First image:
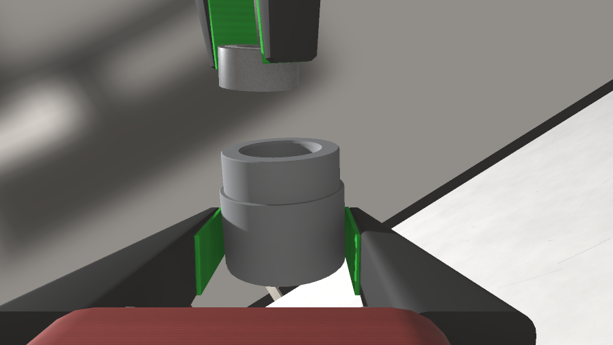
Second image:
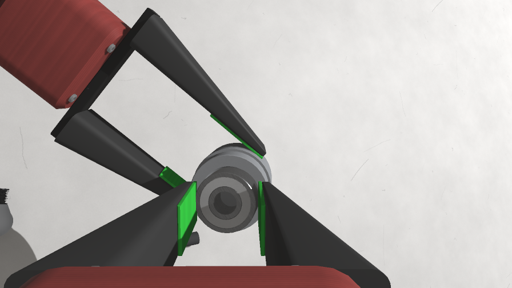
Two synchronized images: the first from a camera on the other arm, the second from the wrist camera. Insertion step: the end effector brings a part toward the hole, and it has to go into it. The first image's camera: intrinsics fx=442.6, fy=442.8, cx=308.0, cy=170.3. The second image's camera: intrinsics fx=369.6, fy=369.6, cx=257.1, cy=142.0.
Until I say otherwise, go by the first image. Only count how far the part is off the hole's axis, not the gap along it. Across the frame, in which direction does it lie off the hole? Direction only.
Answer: left
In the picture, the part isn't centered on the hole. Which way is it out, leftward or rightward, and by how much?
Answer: Leftward, 6.0 mm
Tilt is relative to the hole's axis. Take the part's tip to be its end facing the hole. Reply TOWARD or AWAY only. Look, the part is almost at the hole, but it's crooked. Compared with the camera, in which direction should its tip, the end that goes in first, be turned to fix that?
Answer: TOWARD
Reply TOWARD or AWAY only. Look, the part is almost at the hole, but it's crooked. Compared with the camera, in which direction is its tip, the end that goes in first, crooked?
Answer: AWAY
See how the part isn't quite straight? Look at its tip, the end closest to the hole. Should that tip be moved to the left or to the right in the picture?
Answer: Right
